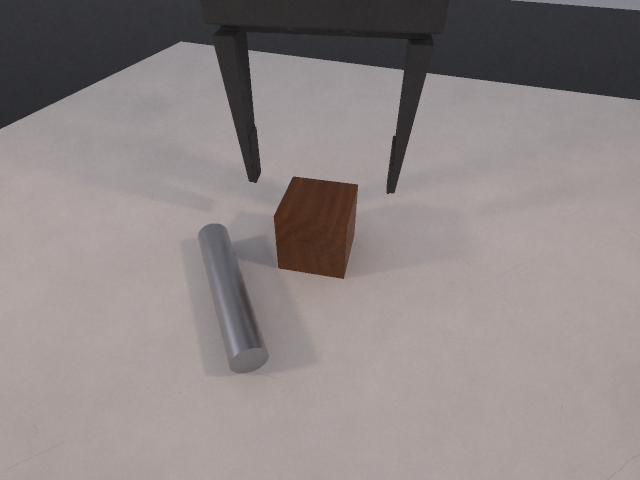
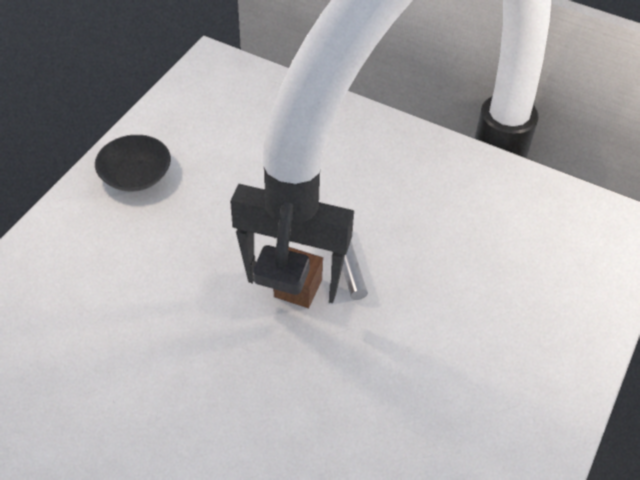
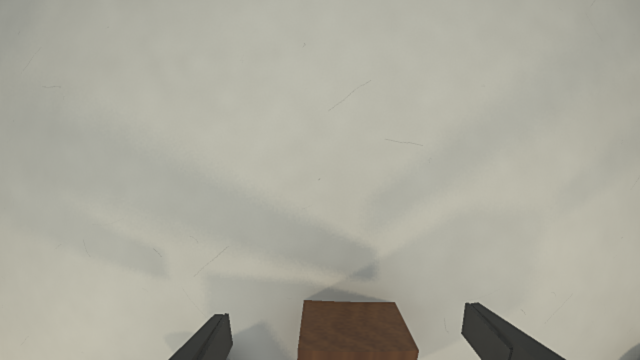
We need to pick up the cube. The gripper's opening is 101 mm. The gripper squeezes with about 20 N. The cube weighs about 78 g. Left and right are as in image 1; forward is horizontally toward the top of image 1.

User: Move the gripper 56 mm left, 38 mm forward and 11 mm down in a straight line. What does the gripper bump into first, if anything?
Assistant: Nothing
